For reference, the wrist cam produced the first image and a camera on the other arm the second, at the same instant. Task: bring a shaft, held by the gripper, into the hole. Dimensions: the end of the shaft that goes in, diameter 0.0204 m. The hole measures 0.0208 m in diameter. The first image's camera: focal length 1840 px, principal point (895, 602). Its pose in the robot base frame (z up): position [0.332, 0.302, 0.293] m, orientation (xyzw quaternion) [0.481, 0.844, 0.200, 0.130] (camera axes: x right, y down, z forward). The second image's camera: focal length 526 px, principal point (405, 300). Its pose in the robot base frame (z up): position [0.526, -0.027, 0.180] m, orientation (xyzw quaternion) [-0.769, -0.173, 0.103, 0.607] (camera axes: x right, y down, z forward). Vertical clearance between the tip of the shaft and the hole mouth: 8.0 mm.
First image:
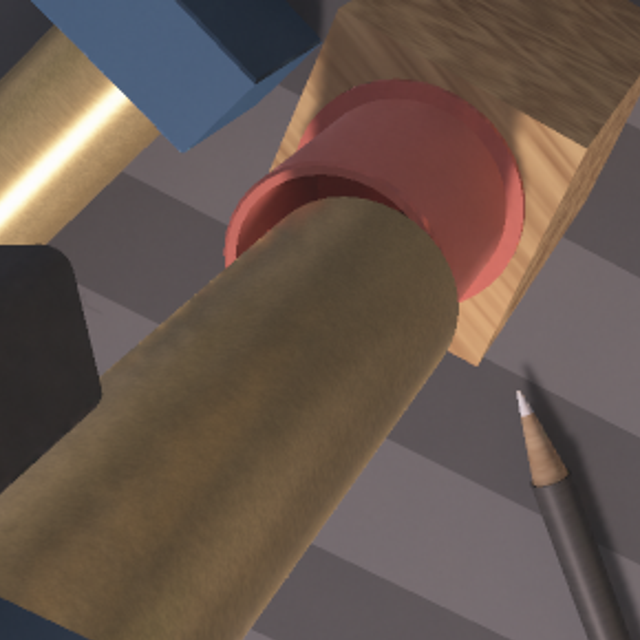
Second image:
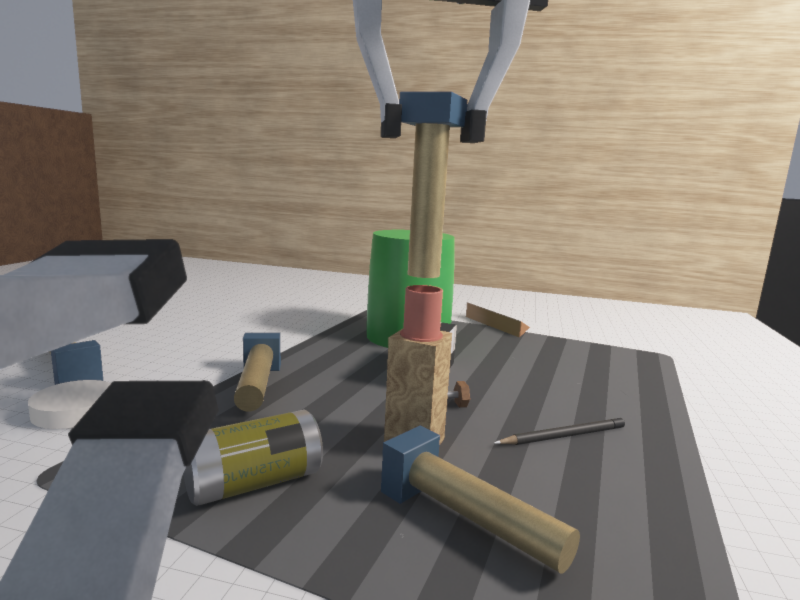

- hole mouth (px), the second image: (424, 288)
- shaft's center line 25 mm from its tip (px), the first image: (277, 385)
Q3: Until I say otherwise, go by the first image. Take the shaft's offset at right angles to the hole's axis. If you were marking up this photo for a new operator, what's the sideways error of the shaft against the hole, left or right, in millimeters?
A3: Right, 4.7 mm
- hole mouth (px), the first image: (335, 273)
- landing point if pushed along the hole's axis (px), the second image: (422, 287)
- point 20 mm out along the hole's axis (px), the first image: (272, 336)
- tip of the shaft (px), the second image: (423, 274)
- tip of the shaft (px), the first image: (357, 296)
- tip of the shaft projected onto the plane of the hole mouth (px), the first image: (379, 272)
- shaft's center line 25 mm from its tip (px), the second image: (426, 235)
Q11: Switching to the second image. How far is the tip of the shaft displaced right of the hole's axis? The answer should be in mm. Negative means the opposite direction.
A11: -0.9
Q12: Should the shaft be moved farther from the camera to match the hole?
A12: No
